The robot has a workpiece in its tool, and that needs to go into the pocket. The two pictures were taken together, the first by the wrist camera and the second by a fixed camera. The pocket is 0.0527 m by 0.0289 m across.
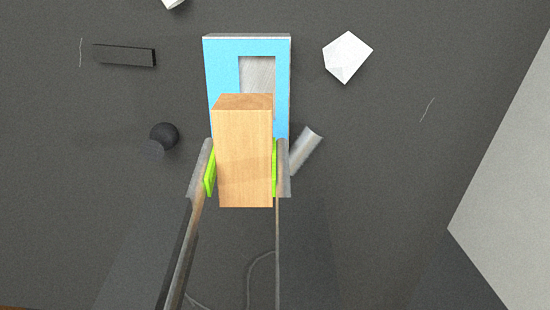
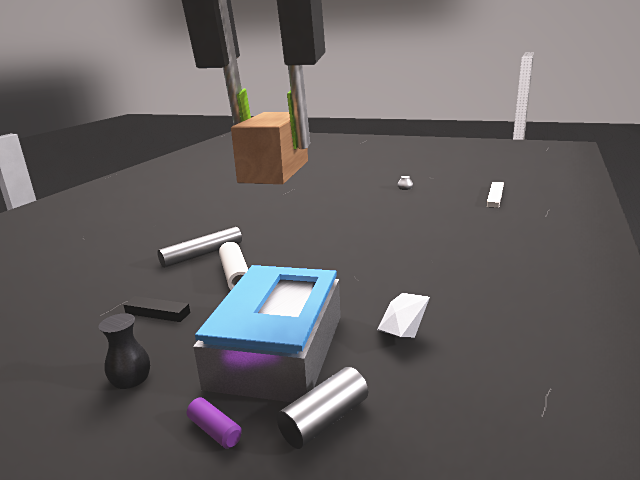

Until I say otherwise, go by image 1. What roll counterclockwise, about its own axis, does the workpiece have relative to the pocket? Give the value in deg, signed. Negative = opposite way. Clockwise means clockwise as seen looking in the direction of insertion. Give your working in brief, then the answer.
Across its leading end, its midline runs from (226, 137) to (271, 137)
Matched to the pocket, that would run from (226, 137) to (271, 137)
So it's rolled about 0°
So: 0
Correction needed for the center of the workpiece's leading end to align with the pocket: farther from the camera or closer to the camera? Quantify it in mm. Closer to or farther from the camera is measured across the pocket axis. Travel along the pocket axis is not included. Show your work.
Image 1: leading end at (248, 137), pocket at (257, 90)
Image 2: leading end at (275, 171), pocket at (288, 293)
Let g be the gap along the axis, d the offset away from image 1's camera, and s the offset to the right in image 1
s ≈ 1.2 mm
In image 1 it looks 26.0 mm out along the axis: 0.26 g + 0.97 d - 0.01 s = 26.0
In image 2 it looks 70.9 mm out along the axis: 0.87 g - 0.41 d - 0.27 s = 70.9
Solving: g = 83.9 mm, d = 4.3 mm
So: 4.3 mm closer
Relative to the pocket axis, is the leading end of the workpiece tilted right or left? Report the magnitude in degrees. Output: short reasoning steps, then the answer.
Leading end at (248, 137)
30 mm back along its center line: (243, 162)
If it were straight, that would be at (243, 162)
The difference has a component of 0.1 px right
At about 2.16 px/mm, that's 0.1 / 2.16 = 0.0 mm
Its rear end leans asin(0.0 / 30) = 0° that way
So: 0°
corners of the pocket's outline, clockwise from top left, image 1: (237, 55), (275, 55), (275, 121), (240, 121)
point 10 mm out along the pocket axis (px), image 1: (256, 93)
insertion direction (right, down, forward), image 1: [0.00, -0.44, 0.90]
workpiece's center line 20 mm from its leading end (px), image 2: (272, 137)
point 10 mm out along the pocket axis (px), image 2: (286, 280)
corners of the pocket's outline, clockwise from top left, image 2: (279, 274), (318, 276), (298, 316), (253, 312)
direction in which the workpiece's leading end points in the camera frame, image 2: [0.04, 0.92, 0.39]
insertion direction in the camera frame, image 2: [0.05, 0.92, 0.39]
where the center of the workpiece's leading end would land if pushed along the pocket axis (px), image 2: (285, 297)
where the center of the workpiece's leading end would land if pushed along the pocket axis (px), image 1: (257, 96)
